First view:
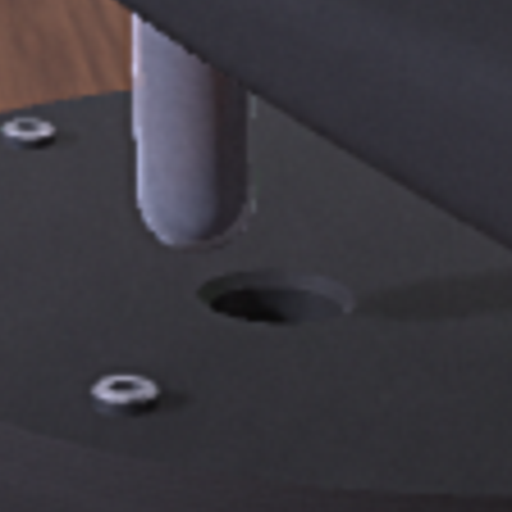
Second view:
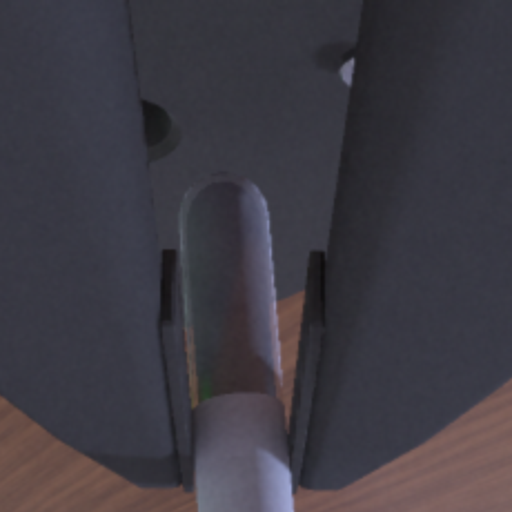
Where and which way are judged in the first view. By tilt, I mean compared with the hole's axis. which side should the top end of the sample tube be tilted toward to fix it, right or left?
right
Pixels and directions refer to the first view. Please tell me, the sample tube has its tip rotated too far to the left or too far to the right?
Too far to the right.
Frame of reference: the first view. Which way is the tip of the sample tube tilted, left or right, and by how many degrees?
Right, 3 degrees
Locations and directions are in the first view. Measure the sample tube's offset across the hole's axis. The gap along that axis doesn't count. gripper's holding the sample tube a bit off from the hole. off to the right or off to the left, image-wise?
to the left
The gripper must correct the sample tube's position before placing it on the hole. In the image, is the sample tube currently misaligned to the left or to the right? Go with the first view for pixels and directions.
To the left
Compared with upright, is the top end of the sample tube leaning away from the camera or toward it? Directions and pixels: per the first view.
toward
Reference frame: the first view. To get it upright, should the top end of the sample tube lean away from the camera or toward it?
away
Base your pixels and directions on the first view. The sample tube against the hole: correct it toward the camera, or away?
away
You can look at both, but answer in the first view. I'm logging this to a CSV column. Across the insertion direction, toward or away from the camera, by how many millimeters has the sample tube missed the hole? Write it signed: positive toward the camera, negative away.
8.6
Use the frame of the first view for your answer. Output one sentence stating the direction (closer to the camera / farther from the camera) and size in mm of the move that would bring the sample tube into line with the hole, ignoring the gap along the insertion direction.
Move it 8.6 mm farther from the camera.
